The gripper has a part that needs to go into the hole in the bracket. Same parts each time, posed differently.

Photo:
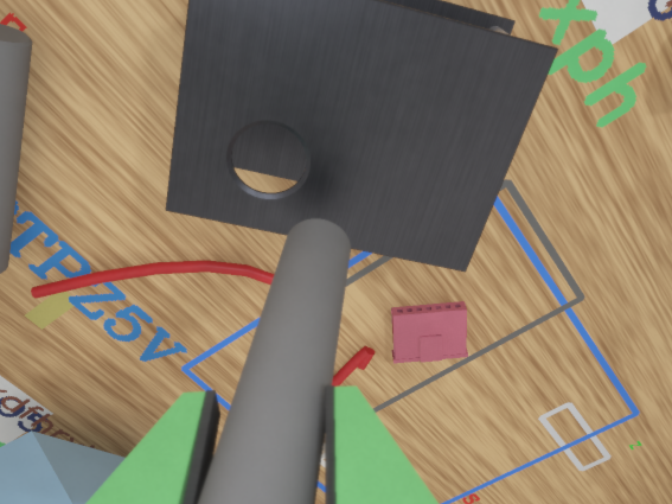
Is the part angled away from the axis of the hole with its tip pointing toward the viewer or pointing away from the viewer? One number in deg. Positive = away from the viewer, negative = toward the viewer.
-1
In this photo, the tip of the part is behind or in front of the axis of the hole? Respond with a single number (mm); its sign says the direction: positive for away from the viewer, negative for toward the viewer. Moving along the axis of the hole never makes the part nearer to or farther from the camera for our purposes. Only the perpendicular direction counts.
15.9
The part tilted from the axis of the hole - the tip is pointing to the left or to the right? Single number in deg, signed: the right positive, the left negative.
6
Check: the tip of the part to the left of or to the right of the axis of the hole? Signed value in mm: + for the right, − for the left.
17.1
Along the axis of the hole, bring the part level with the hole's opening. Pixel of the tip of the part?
(319, 215)

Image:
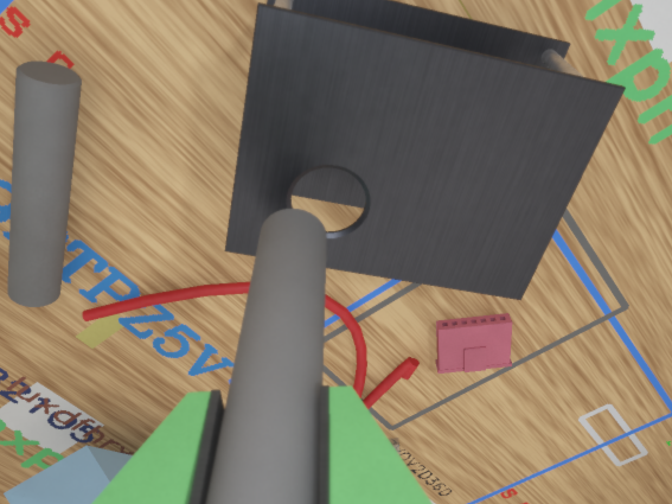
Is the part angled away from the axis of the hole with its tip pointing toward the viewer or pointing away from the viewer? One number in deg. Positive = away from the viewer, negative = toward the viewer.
0
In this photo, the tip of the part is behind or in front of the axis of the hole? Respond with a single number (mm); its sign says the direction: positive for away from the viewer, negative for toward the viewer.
4.2
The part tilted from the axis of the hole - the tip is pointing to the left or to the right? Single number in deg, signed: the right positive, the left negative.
1
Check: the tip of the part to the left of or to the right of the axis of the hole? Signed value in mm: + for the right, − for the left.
-9.7
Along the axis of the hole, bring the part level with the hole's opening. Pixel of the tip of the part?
(295, 213)

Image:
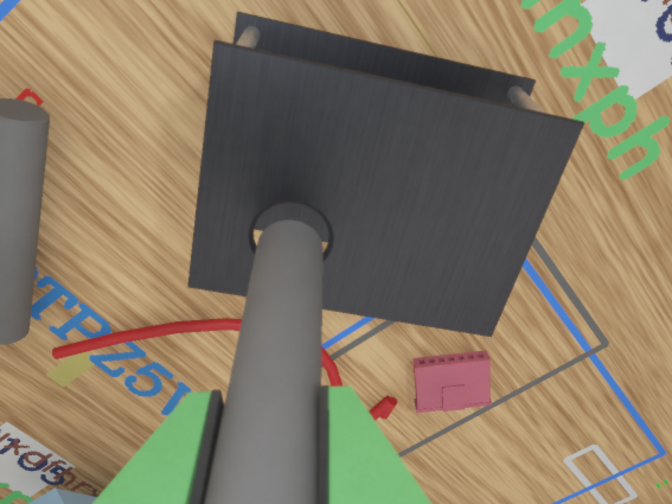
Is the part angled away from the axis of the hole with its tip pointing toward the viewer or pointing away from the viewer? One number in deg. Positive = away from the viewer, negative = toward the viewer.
0
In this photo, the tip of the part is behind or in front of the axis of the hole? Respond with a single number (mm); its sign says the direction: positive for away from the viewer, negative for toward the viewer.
0.0
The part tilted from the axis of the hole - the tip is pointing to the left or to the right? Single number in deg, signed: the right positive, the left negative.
0
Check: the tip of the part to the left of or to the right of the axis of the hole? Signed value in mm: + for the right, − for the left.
0.0
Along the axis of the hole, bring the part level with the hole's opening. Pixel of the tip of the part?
(291, 238)

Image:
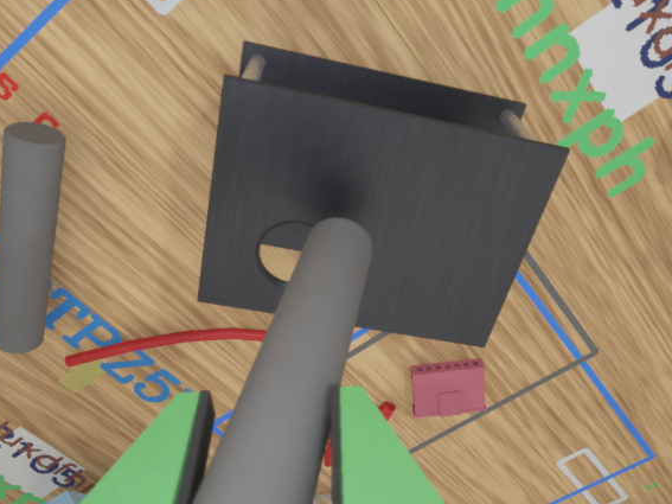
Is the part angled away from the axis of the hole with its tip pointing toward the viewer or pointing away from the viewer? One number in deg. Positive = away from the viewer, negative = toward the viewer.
-2
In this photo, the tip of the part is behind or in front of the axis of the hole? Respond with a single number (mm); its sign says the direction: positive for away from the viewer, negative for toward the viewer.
-11.8
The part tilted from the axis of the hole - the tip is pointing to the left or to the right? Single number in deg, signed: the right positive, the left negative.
11
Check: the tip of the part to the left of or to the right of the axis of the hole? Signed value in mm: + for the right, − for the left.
13.4
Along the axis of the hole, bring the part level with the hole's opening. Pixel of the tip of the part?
(339, 223)

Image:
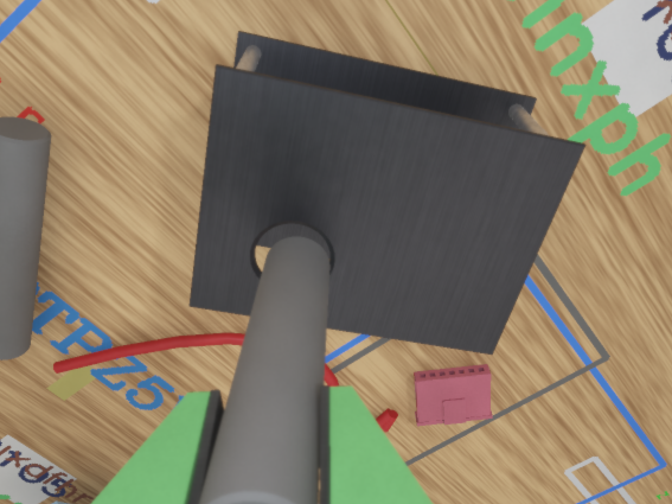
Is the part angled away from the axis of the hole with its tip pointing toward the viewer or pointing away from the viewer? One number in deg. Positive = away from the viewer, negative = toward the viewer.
5
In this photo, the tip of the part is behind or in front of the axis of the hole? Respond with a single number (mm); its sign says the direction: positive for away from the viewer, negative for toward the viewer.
0.1
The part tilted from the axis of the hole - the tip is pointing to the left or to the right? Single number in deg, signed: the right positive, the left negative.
2
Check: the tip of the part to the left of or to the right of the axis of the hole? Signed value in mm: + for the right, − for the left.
1.7
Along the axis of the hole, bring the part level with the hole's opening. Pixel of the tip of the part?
(298, 259)

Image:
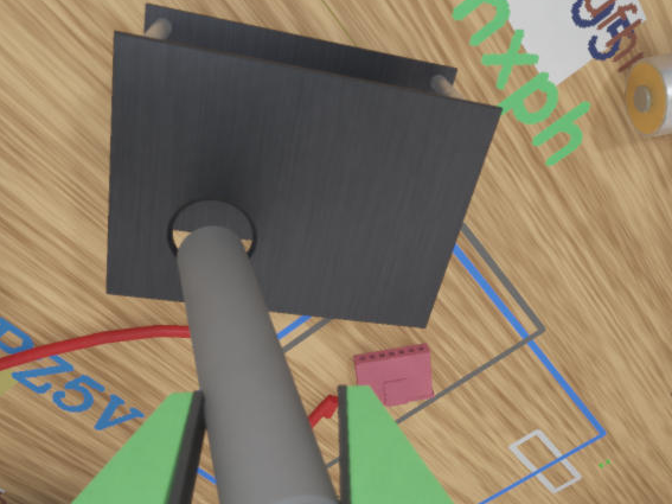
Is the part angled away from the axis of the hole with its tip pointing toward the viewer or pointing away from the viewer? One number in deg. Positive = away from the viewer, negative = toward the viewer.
3
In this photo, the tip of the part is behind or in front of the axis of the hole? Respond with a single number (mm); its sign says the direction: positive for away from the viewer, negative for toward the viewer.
3.8
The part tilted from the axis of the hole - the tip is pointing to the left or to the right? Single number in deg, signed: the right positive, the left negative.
-11
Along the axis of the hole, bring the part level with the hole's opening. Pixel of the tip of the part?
(211, 249)
